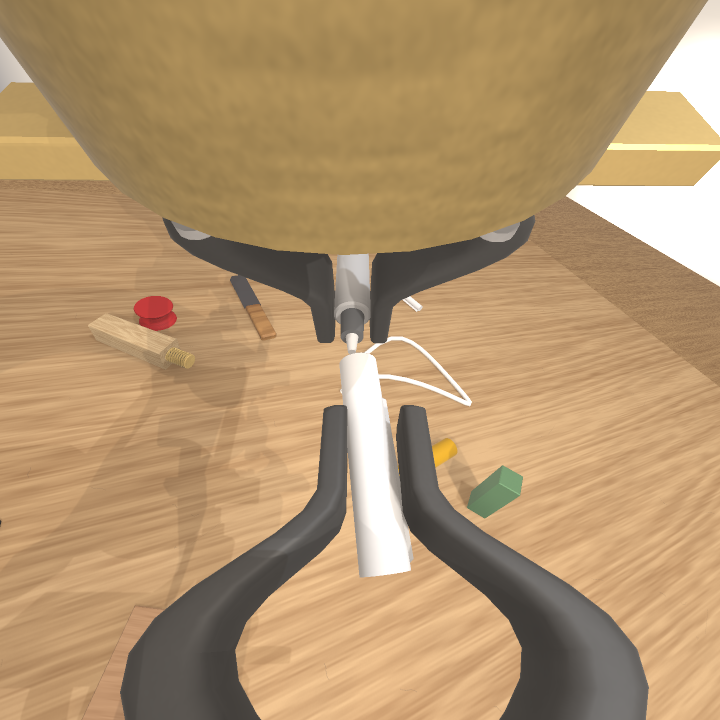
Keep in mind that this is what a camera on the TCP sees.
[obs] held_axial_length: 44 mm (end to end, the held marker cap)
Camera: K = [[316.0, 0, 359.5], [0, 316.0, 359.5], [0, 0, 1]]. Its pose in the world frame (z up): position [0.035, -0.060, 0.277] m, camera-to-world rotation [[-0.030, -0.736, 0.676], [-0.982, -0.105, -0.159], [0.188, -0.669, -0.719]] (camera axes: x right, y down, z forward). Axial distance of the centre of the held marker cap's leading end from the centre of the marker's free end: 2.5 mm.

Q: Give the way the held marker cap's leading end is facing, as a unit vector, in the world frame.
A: [0.98, 0.12, 0.16]

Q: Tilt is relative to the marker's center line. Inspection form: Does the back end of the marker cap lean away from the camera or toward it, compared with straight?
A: The back end leans 4° away from the camera.

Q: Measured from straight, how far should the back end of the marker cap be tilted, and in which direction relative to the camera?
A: 4°, toward the camera

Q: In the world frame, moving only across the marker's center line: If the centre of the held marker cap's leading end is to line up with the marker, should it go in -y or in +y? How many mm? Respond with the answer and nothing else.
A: 1.6 mm +y

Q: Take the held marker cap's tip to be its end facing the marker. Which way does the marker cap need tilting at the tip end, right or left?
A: Right

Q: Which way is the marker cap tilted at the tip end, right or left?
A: Left

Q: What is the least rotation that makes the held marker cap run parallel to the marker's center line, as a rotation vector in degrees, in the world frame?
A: [1, 3, -7]

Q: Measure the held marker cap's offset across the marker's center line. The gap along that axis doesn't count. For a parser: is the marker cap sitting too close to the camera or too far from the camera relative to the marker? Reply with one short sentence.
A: It is too far from the camera.

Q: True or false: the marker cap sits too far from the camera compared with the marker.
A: True
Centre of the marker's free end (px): (351,352)
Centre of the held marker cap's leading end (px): (357,361)
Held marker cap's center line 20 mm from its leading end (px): (367,439)
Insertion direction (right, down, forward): [-0.01, -0.81, 0.59]
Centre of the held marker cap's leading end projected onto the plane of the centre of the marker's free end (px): (357,354)
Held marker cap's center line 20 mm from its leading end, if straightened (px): (357,437)
